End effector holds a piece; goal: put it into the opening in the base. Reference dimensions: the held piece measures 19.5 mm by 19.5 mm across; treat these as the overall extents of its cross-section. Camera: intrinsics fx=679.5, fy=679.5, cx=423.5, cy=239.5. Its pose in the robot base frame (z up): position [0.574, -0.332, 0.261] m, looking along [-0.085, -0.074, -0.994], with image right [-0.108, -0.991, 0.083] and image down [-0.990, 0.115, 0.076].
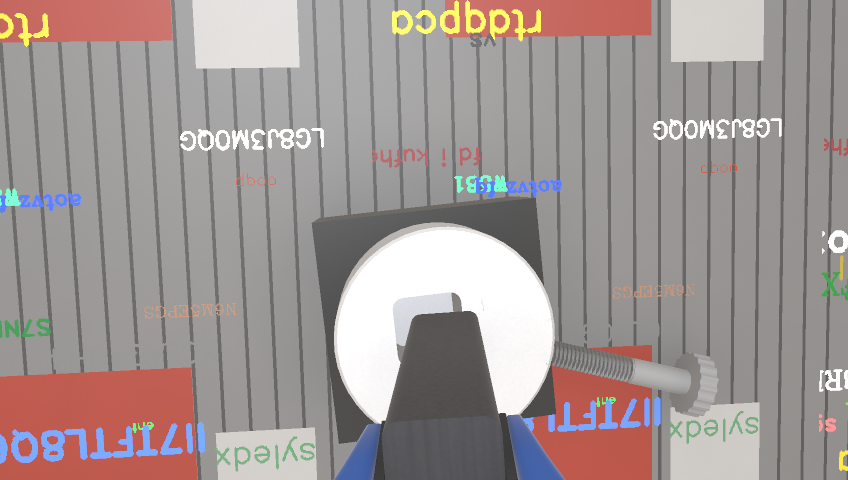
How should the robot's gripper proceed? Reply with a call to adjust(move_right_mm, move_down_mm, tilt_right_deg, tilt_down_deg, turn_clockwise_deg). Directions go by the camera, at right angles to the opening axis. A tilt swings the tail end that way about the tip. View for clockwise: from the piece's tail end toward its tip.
adjust(-4.4, -3.9, 7, -1, -2)
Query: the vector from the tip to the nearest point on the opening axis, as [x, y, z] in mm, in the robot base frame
[4.4, 4.0, 0.0]
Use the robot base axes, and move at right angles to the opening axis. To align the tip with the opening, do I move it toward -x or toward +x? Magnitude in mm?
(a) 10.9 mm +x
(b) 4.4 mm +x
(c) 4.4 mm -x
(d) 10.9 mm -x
b
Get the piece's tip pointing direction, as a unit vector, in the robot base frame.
[0.00, -0.12, -0.99]
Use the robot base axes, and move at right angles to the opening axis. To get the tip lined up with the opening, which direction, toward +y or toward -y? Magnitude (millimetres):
4.0 mm +y
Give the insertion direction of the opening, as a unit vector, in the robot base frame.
[0.00, 0.00, -1.00]
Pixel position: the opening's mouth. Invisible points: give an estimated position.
[429, 329]
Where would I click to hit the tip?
[446, 345]
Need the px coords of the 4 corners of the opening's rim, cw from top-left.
[391, 299], [460, 290], [467, 358], [399, 367]
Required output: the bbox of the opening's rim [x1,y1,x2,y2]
[391, 290, 467, 367]
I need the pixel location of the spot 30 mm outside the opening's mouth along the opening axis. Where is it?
[440, 353]
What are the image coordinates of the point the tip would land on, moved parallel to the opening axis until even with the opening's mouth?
[444, 341]
